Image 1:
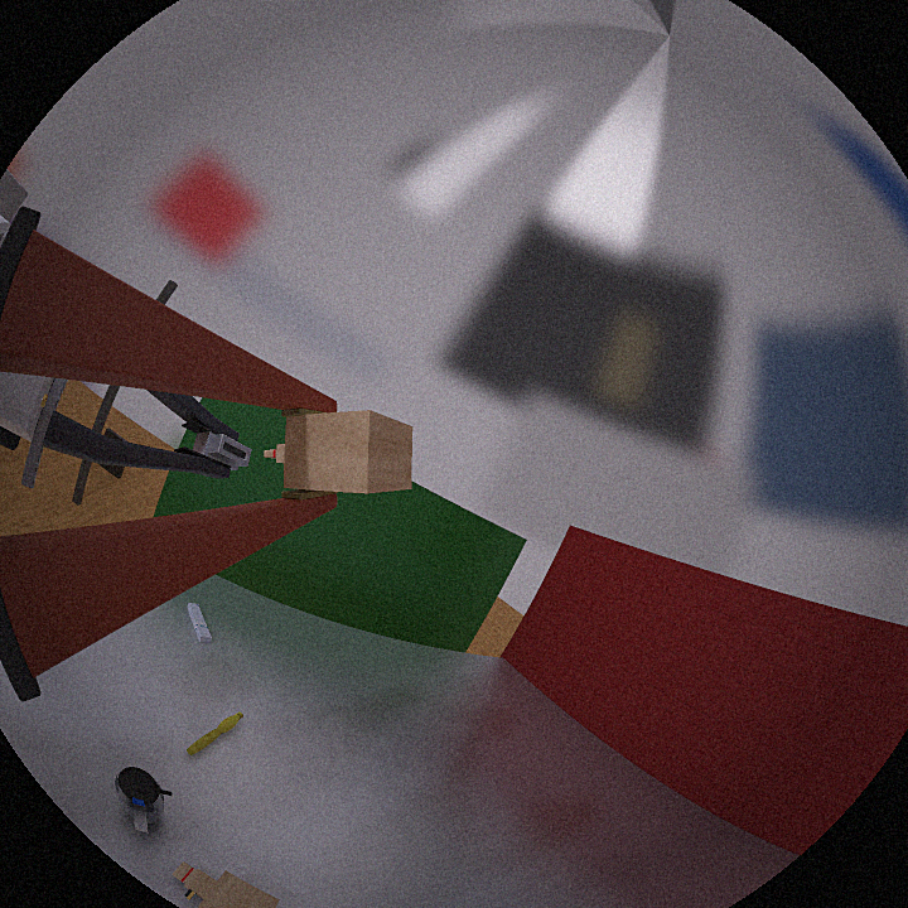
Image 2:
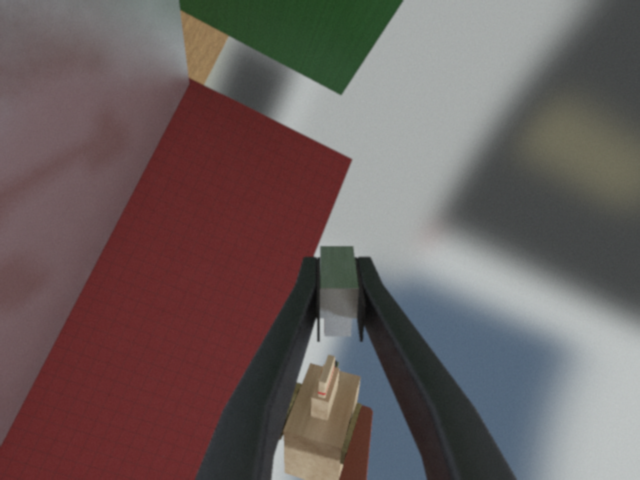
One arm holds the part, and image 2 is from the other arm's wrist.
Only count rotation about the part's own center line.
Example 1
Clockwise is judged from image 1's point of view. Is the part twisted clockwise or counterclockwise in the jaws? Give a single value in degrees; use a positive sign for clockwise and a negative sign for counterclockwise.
3
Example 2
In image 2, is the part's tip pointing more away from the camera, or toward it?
toward
